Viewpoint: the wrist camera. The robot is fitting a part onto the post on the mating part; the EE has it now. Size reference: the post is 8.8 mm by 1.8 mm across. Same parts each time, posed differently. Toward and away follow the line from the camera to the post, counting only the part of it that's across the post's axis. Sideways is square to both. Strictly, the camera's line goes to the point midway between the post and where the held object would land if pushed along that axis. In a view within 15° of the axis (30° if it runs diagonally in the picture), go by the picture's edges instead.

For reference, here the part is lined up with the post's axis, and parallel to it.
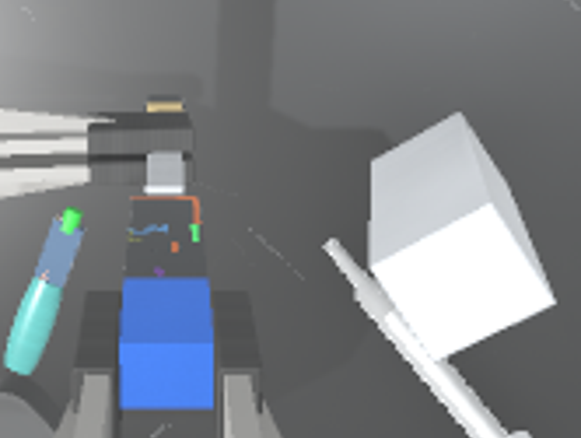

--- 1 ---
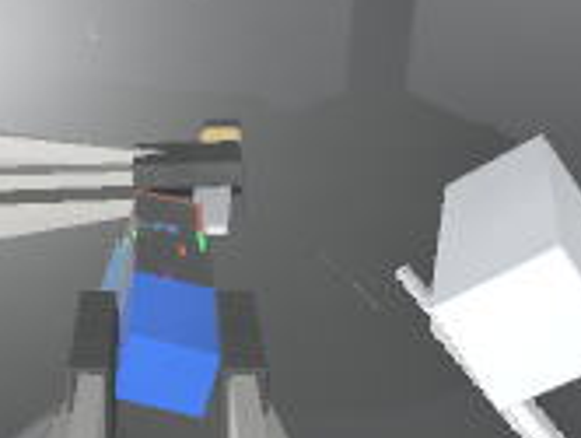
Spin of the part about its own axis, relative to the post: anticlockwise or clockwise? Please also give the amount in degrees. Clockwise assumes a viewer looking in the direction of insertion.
clockwise, 16 degrees
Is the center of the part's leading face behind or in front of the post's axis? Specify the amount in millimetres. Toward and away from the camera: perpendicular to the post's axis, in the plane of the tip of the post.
in front, 3.7 mm
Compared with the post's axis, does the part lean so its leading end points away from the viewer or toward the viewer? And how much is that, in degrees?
away, 2 degrees
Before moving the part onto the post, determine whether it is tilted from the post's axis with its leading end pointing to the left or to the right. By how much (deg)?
left, 5 degrees
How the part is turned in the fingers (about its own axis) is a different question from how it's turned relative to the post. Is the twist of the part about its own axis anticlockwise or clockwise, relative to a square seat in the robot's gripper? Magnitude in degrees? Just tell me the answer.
clockwise, 15 degrees

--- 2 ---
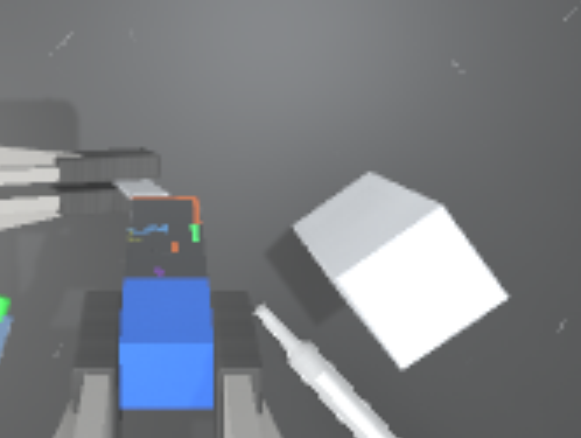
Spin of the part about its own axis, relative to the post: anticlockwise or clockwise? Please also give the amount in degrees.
0 degrees
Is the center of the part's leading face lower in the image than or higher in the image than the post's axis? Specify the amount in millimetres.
lower, 0.1 mm
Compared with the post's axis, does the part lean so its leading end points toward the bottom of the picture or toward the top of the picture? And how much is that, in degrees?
up, 12 degrees
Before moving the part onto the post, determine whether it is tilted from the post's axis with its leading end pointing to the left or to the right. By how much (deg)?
right, 10 degrees
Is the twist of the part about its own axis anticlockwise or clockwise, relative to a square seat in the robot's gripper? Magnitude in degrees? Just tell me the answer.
0 degrees

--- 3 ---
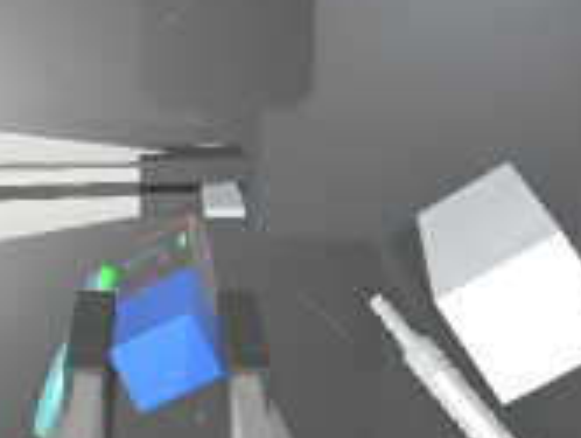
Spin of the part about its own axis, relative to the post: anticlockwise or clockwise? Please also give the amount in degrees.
anticlockwise, 27 degrees
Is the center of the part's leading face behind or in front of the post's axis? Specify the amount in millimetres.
behind, 3.7 mm
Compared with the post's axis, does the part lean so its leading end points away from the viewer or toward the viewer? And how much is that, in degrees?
away, 1 degree
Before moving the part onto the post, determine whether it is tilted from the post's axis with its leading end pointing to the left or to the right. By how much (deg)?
right, 1 degree
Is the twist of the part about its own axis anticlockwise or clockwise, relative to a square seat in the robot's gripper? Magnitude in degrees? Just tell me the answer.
anticlockwise, 27 degrees

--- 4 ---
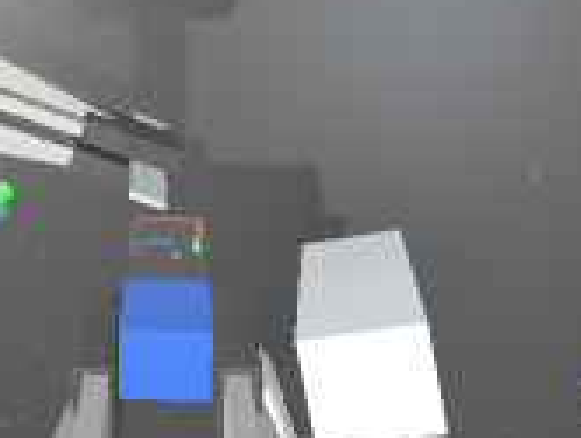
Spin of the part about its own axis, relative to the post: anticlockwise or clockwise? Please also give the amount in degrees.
anticlockwise, 22 degrees
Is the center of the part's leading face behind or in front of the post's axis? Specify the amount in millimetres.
behind, 2.8 mm
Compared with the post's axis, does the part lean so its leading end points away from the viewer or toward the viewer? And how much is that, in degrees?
away, 4 degrees
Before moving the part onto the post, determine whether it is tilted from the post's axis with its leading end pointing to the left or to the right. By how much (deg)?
right, 1 degree
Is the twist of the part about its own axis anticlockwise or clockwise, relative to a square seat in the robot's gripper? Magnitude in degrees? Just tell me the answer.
0 degrees

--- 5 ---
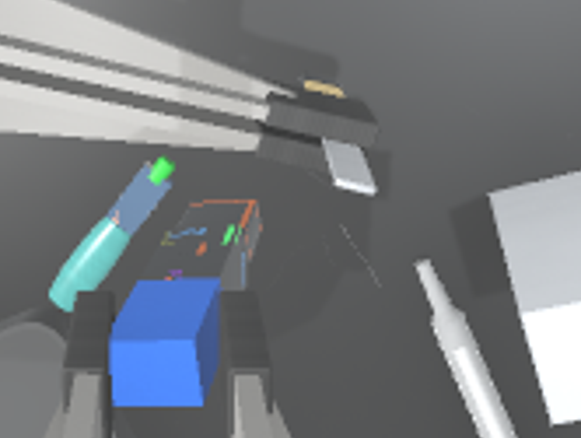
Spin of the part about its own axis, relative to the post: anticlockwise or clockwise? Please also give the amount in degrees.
anticlockwise, 23 degrees
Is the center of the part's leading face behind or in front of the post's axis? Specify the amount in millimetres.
behind, 0.1 mm
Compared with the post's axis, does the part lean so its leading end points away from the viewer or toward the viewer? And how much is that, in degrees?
away, 5 degrees
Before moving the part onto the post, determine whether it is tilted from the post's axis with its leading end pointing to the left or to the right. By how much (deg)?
right, 9 degrees
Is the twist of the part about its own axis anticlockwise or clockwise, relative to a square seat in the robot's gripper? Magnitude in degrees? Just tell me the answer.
anticlockwise, 7 degrees

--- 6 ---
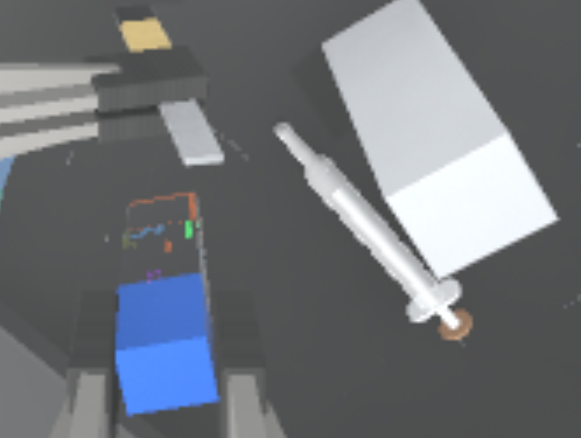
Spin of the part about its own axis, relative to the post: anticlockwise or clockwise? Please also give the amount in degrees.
anticlockwise, 10 degrees
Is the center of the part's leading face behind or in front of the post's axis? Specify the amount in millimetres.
behind, 6.4 mm
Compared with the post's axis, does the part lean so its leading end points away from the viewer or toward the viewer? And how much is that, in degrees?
away, 17 degrees
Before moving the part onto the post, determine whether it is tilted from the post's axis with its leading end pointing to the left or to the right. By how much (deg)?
right, 7 degrees
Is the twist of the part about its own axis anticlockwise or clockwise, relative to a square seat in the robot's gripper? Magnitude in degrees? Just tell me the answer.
anticlockwise, 10 degrees

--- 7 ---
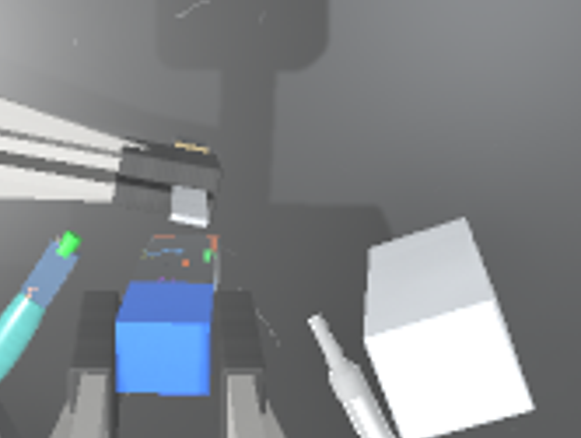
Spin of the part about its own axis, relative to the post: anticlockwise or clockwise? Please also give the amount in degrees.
anticlockwise, 12 degrees
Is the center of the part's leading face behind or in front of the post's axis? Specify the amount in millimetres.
behind, 1.2 mm
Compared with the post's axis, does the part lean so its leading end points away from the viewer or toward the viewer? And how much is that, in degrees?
away, 5 degrees
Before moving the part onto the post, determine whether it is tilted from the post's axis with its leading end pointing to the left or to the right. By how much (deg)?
right, 2 degrees
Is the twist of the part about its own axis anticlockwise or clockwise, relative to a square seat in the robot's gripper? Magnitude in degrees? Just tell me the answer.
0 degrees
